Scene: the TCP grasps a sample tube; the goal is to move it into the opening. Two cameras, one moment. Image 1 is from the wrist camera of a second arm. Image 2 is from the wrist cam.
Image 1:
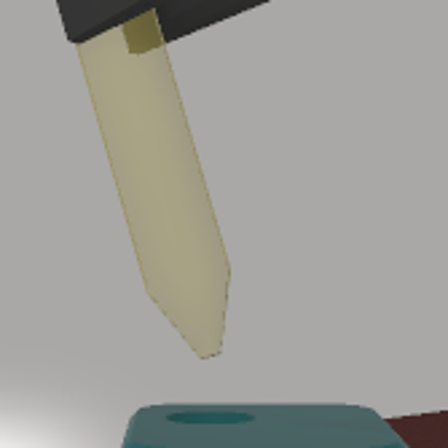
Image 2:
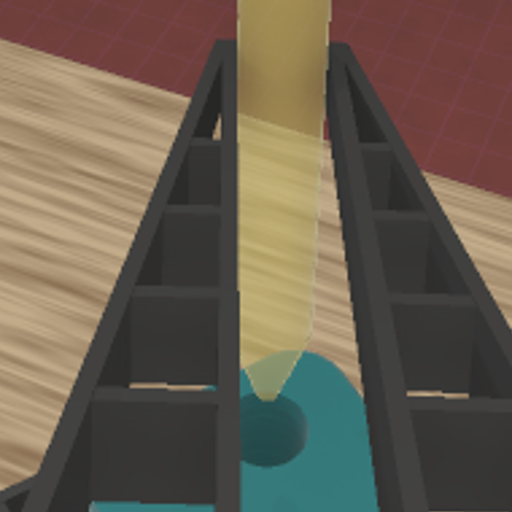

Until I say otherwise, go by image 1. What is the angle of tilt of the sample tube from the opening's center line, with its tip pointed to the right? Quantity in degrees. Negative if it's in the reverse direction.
16.2
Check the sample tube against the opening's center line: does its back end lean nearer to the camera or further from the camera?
Further
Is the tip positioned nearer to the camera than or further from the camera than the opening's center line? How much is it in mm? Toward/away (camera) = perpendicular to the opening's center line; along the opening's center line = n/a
Nearer, 0.1 mm
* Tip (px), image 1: (210, 356)
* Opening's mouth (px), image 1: (210, 417)
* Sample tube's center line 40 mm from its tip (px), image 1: (122, 51)
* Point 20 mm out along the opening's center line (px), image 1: (210, 255)
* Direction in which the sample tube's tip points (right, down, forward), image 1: [0.28, 0.96, -0.09]
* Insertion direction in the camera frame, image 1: [0.00, 1.00, 0.10]
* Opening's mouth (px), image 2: (265, 428)
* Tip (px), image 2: (266, 394)
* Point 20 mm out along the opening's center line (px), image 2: (270, 333)
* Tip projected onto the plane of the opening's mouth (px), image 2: (265, 429)
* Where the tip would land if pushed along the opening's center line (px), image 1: (210, 417)
